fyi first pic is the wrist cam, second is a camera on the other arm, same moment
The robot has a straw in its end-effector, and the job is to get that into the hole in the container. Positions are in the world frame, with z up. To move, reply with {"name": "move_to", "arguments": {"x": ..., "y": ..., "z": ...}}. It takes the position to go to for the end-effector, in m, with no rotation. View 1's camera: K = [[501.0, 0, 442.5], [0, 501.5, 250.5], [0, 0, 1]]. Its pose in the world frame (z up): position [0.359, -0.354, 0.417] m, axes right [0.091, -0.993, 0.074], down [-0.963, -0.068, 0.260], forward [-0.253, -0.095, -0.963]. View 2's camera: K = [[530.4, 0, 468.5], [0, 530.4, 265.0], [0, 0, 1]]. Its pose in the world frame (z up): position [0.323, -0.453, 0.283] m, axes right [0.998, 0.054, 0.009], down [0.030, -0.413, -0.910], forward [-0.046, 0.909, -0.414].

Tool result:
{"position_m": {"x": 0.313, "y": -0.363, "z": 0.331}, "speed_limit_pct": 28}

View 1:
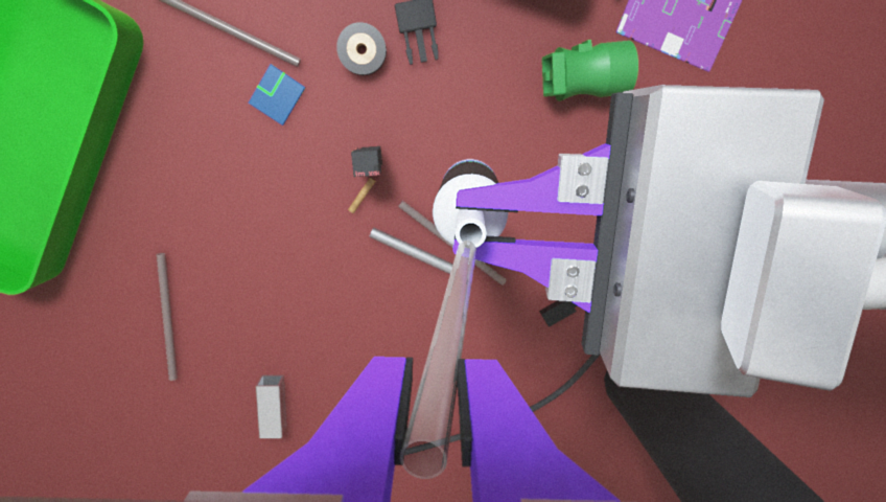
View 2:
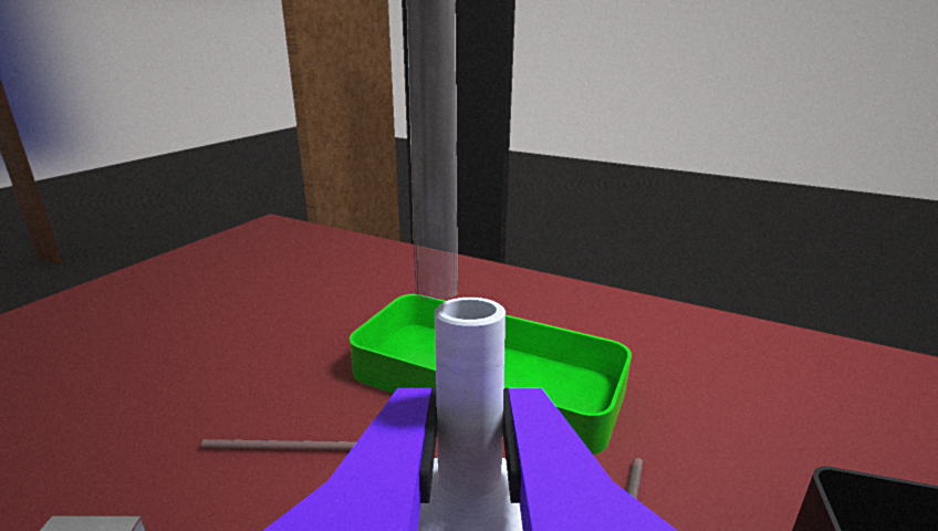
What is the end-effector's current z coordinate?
0.331 m

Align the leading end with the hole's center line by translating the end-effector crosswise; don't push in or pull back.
{"name": "move_to", "arguments": {"x": 0.318, "y": -0.364, "z": 0.331}}

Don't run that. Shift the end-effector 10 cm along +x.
{"name": "move_to", "arguments": {"x": 0.413, "y": -0.363, "z": 0.331}}
